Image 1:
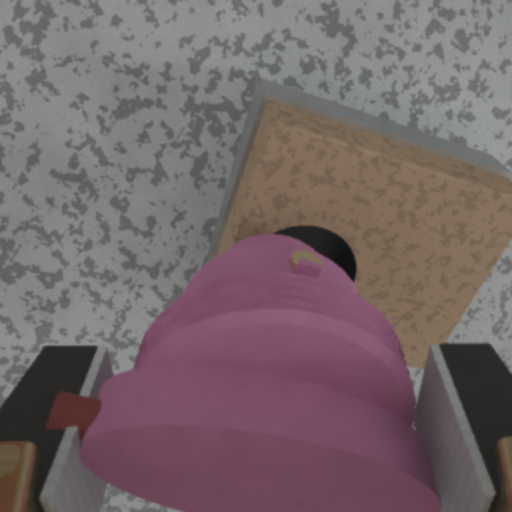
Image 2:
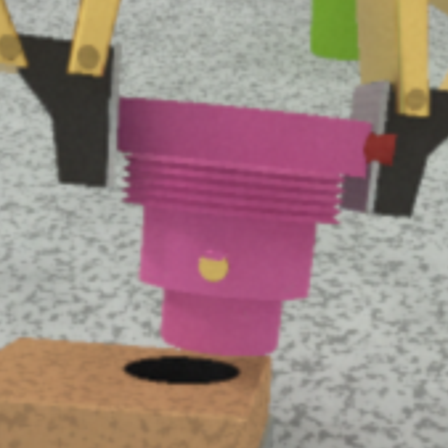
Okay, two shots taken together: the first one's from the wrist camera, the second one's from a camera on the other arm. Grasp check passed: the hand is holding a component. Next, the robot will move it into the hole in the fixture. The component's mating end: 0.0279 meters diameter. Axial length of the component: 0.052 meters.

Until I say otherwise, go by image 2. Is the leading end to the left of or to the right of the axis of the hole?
right
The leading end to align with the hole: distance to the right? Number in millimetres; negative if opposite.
-9
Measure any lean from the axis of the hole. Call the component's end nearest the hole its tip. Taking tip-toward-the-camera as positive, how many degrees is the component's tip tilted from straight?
3 degrees
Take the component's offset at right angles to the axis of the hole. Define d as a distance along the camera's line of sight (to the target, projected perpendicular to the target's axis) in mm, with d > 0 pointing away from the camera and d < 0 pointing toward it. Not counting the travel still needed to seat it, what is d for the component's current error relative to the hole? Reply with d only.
-1
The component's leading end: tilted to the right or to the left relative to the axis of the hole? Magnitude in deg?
left, 3°
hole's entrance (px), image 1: [301, 274]
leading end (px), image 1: [270, 281]
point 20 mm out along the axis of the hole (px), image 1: [311, 325]
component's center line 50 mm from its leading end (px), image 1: [271, 473]
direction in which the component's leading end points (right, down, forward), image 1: [-0.02, -0.54, 0.84]
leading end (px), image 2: [219, 344]
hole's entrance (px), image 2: [182, 369]
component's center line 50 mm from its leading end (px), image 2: [239, 120]
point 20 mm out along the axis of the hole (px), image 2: [184, 286]
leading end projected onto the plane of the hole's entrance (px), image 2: [217, 372]
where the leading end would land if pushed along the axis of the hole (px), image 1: [268, 265]
